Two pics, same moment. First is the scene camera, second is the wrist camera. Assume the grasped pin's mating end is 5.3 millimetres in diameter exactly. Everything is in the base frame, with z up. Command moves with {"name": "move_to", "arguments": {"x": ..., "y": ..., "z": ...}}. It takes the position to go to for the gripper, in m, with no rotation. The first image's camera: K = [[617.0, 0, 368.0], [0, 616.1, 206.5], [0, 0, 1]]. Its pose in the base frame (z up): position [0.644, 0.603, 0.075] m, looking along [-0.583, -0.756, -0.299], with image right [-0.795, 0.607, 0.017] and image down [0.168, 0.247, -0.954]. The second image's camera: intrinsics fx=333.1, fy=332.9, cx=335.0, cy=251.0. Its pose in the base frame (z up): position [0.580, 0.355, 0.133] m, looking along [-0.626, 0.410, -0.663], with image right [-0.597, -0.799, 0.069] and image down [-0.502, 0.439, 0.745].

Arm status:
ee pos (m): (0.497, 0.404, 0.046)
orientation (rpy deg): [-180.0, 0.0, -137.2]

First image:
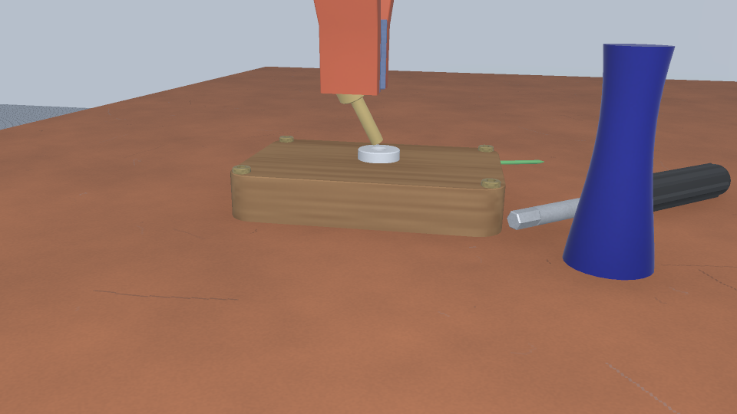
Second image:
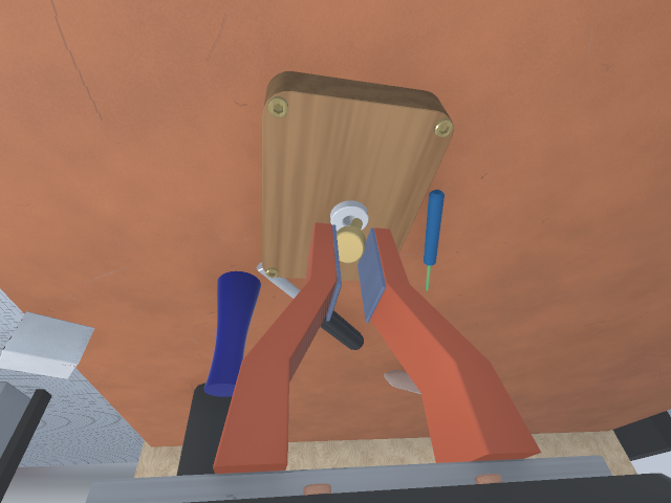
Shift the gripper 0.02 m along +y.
{"name": "move_to", "arguments": {"x": 0.497, "y": 0.424, "z": 0.046}}
